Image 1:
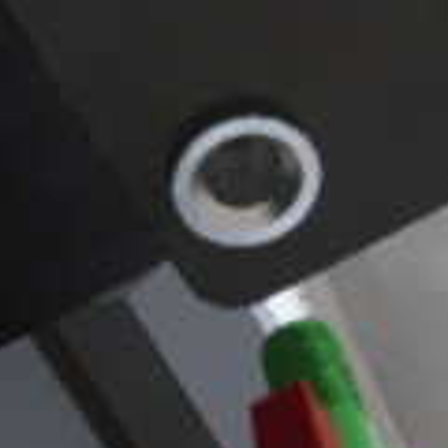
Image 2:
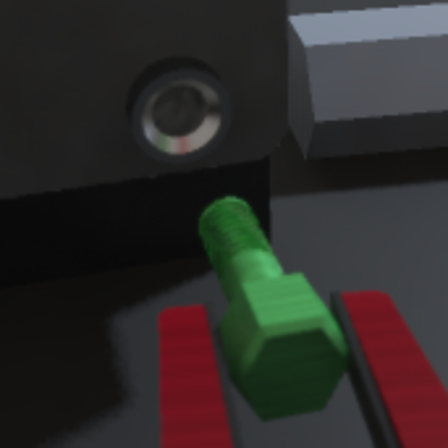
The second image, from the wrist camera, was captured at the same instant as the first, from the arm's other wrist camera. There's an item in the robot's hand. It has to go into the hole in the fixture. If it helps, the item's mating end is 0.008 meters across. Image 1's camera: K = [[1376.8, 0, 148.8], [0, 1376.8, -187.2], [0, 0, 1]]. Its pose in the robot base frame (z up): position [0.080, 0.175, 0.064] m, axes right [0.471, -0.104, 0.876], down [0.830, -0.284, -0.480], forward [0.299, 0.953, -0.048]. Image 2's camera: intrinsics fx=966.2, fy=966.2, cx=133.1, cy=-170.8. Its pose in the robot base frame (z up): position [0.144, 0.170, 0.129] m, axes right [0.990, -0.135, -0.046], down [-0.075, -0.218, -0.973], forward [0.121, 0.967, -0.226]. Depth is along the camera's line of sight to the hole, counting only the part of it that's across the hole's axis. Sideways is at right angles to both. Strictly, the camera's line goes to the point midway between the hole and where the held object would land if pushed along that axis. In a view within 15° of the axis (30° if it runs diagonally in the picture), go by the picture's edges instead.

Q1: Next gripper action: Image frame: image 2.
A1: Shift the item 0.07 cm right. Then guide it straight in.
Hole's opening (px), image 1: (247, 182)
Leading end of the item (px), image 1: (299, 349)
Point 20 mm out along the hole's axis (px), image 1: (285, 296)
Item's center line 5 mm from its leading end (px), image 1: (311, 387)
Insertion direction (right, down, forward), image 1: [-0.13, -0.33, 0.94]
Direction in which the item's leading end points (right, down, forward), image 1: [-0.13, -0.33, 0.94]
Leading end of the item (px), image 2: (225, 222)
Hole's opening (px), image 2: (182, 116)
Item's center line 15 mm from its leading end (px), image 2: (259, 296)
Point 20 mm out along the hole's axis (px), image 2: (214, 185)
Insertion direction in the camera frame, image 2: [-0.18, -0.21, 0.96]
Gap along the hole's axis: 2.83 cm
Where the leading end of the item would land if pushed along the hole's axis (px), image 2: (178, 118)
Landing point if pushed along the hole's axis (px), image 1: (242, 179)
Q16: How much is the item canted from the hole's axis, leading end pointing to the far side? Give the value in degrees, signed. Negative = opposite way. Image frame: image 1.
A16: 0.0
